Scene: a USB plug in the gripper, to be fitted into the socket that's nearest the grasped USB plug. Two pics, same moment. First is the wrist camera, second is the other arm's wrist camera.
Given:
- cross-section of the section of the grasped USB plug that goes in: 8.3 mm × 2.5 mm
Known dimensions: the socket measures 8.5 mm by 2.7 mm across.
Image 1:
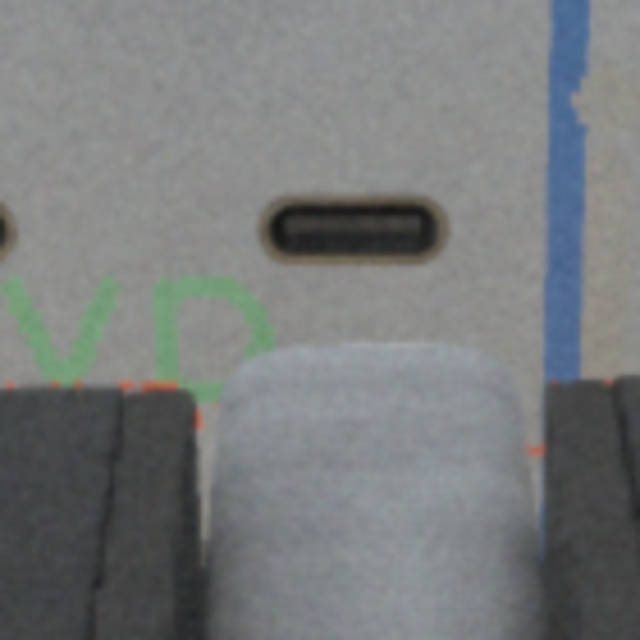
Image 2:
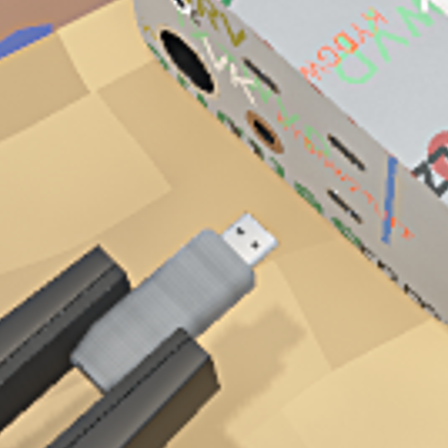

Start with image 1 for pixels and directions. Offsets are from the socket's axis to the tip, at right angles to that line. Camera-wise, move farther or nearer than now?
Farther
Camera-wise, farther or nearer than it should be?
Nearer
